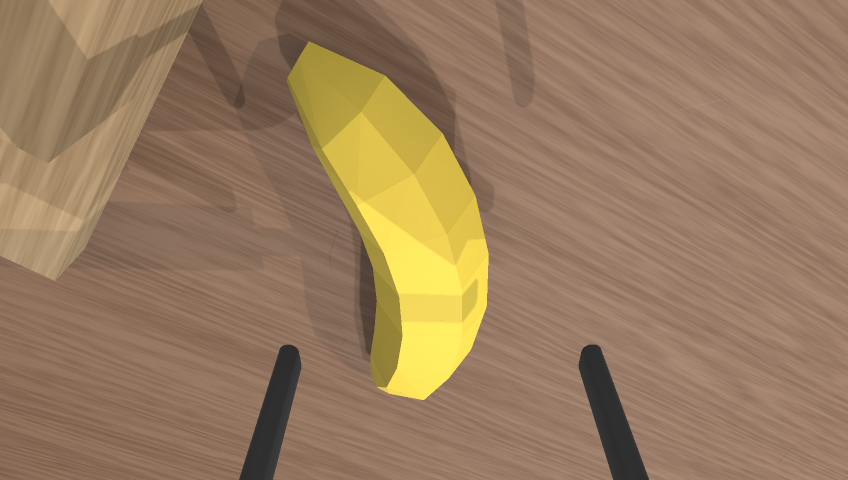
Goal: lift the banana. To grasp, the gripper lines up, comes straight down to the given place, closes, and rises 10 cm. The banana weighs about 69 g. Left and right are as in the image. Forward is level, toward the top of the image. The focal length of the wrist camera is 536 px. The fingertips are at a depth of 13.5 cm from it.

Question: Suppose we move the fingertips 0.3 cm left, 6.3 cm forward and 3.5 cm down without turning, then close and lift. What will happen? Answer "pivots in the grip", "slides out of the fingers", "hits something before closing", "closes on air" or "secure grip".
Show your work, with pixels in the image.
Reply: Open fingertips: [284, 62] and [576, 60]
Their height above the table: 1.0 cm
Way in: clear.
The fingers overlap it by 0.9 cm from their tips.
They meet a corner or a slope.
That's too steep for friction to hold.
Answer: slides out of the fingers
